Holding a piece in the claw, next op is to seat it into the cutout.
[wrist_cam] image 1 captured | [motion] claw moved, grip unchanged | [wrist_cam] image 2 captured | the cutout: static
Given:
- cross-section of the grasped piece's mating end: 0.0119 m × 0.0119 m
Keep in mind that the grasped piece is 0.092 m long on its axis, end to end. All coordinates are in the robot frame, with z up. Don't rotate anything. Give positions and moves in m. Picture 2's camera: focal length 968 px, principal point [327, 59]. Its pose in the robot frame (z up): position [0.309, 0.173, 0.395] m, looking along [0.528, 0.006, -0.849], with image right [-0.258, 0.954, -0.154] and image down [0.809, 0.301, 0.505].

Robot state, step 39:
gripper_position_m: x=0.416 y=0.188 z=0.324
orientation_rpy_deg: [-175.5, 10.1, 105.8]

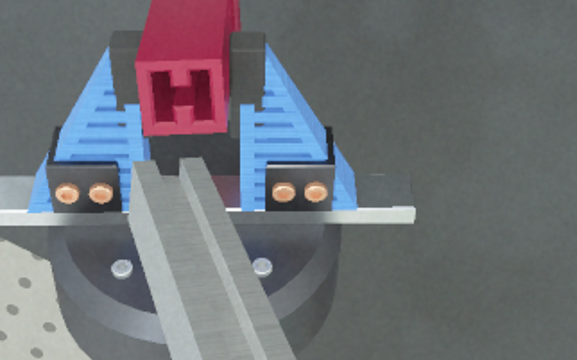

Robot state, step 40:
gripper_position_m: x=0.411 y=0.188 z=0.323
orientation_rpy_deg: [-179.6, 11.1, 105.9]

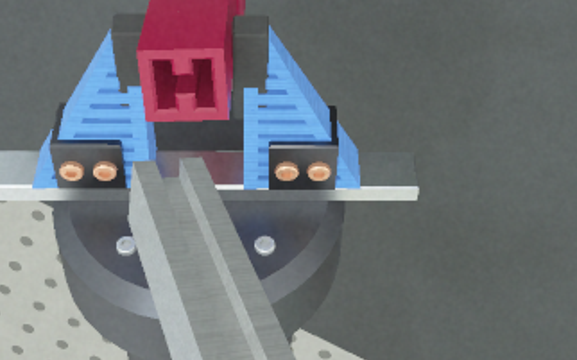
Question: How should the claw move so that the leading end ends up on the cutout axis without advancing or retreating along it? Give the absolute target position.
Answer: x=0.415 y=0.189 z=0.323

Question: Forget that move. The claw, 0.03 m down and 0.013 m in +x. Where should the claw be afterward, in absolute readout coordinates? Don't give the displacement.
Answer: x=0.424 y=0.188 z=0.293

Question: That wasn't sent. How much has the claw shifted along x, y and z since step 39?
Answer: x=-0.005 y=0.000 z=-0.001
